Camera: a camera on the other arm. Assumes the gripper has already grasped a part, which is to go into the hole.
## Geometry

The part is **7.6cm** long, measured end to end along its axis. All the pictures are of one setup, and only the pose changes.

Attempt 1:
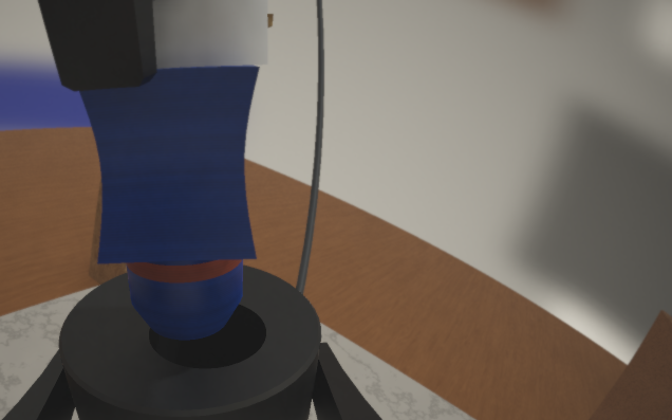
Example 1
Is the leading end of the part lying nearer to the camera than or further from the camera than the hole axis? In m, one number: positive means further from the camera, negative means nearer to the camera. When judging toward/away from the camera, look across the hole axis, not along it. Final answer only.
-0.002

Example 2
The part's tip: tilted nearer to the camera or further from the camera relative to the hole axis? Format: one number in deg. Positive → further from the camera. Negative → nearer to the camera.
0.0

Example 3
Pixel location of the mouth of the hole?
(207, 330)

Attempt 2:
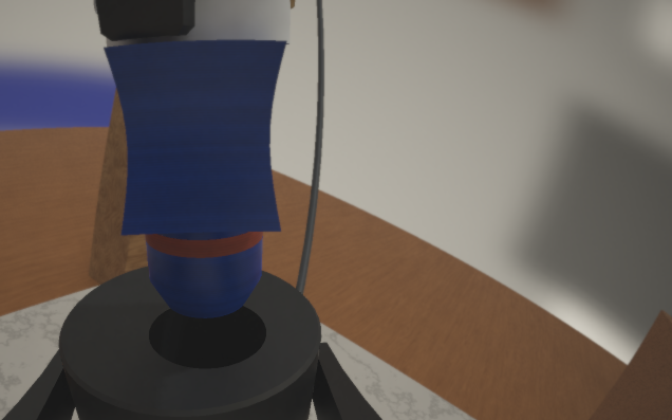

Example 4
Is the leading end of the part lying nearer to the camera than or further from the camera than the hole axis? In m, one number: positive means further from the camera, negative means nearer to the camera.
0.000

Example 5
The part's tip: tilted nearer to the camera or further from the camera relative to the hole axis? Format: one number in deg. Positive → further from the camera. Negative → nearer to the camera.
0.0

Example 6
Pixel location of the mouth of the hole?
(207, 330)

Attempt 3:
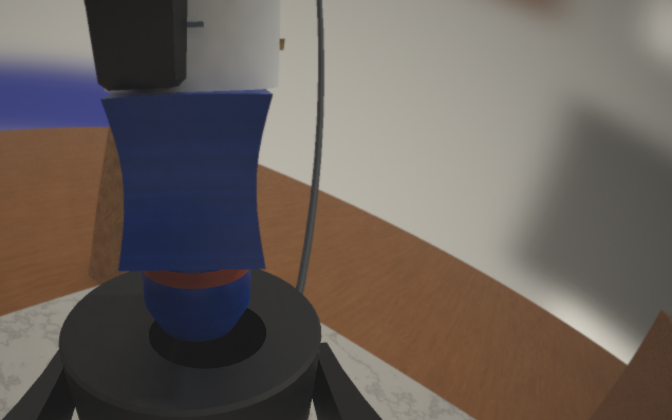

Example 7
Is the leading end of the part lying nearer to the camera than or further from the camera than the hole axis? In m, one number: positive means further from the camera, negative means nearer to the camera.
+0.003

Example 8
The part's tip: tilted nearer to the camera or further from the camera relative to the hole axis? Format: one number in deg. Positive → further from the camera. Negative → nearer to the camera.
+0.3

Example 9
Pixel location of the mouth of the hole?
(207, 330)

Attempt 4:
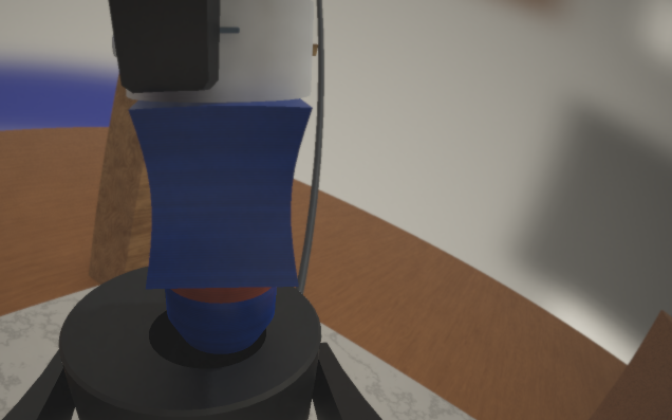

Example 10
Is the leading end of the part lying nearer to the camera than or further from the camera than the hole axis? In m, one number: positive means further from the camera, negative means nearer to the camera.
-0.001

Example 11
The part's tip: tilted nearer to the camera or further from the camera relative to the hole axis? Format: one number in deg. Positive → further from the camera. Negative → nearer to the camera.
+2.0

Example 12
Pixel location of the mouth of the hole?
(207, 330)
